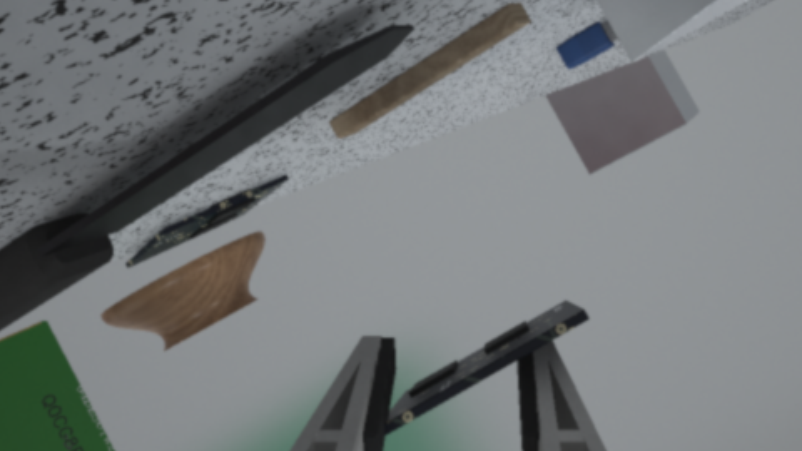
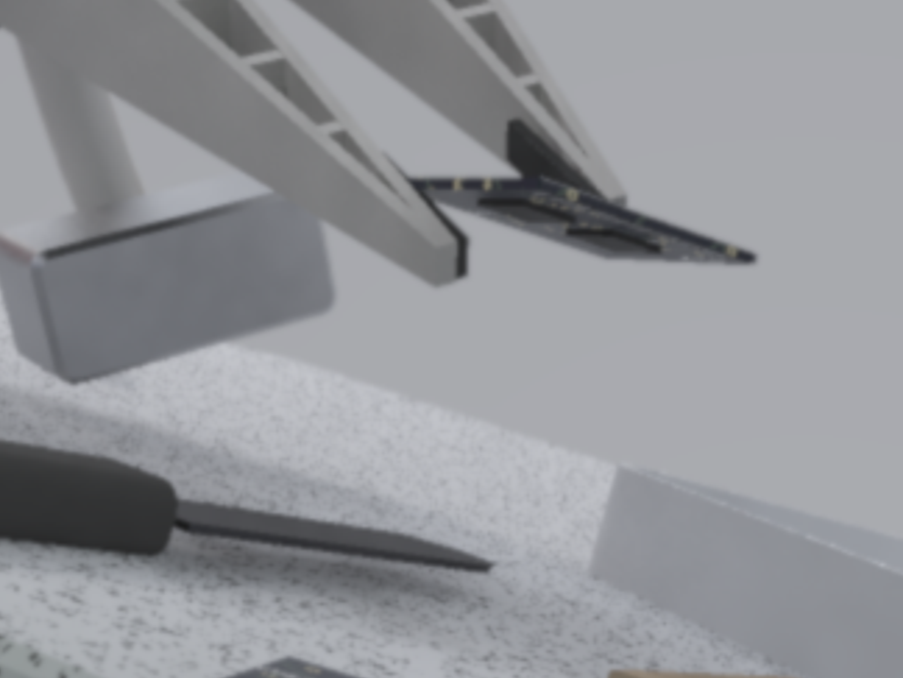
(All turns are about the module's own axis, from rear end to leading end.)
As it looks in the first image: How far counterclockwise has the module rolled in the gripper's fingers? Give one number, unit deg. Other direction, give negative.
29
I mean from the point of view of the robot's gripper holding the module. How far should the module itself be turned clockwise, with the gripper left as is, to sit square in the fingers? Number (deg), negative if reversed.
29
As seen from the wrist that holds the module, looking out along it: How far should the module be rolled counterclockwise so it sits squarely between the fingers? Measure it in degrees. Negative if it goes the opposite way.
-29
